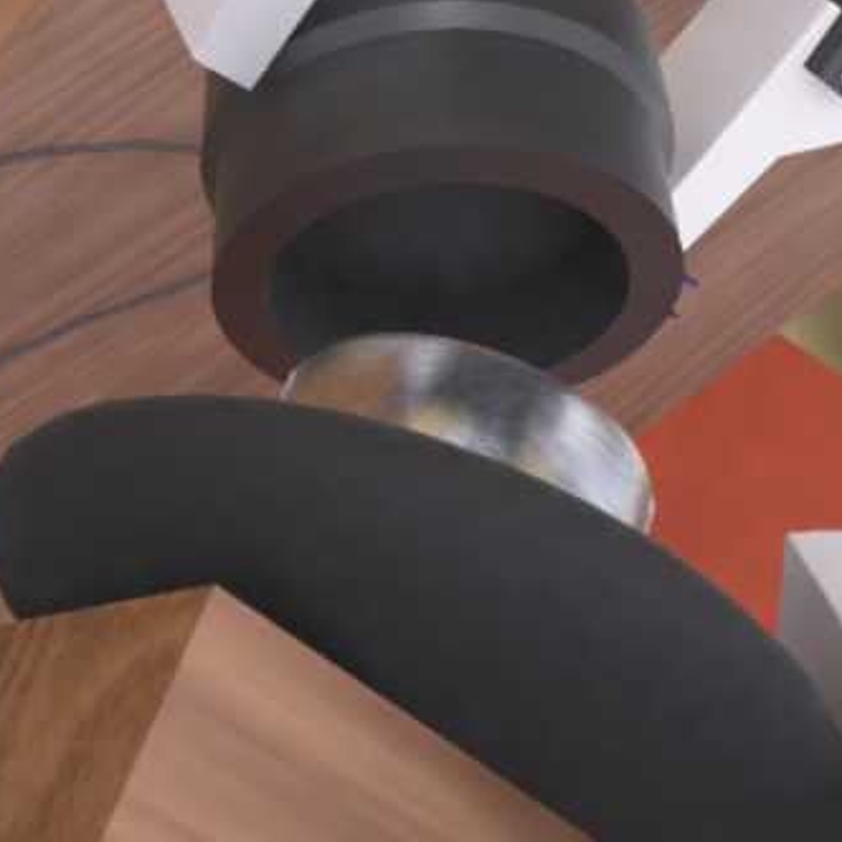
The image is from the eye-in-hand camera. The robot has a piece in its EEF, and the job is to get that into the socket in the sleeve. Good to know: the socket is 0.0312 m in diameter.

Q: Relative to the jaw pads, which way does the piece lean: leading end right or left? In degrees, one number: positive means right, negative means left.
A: 21
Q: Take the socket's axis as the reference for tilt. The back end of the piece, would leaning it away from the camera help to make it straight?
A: Yes
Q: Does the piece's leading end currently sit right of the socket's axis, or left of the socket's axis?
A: Right
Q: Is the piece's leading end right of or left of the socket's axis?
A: Right
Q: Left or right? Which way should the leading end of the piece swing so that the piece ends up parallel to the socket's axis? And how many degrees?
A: Left, 21°
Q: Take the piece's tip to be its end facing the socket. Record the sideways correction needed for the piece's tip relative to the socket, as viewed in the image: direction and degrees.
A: Left, 21°
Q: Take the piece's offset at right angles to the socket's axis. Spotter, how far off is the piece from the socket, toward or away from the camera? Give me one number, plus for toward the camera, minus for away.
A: +6.3 mm
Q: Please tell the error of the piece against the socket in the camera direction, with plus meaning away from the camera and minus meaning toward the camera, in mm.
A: -6.3 mm
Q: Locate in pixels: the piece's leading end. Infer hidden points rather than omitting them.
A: (466, 444)
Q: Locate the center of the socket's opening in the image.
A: (445, 298)
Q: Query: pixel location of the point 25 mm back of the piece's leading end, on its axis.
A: (351, 777)
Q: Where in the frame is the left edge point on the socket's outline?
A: (265, 311)
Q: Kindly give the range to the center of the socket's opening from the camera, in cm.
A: 11.3 cm
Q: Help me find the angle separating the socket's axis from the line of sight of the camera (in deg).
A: 56°
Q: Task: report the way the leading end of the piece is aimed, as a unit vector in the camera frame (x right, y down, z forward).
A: [0.35, -0.74, 0.57]
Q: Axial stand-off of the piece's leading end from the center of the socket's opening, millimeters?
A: 17.3 mm
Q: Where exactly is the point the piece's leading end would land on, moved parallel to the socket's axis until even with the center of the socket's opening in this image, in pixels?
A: (451, 254)
